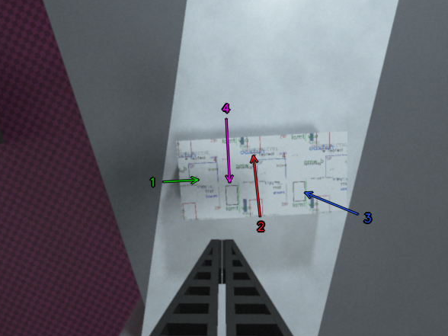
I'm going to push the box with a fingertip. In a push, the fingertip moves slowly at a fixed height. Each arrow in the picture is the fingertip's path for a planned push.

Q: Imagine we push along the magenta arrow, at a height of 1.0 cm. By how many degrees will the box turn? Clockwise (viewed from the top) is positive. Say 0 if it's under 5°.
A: -29
